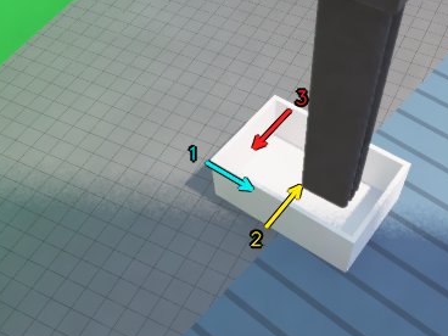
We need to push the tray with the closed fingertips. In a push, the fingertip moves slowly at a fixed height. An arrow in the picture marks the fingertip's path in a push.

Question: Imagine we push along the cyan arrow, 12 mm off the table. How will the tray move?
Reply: It slides, and turns counterclockwise by about 10° (seen from above).

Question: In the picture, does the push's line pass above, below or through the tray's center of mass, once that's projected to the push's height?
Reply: Below it

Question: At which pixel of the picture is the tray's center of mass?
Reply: [308, 183]

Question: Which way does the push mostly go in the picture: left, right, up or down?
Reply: right
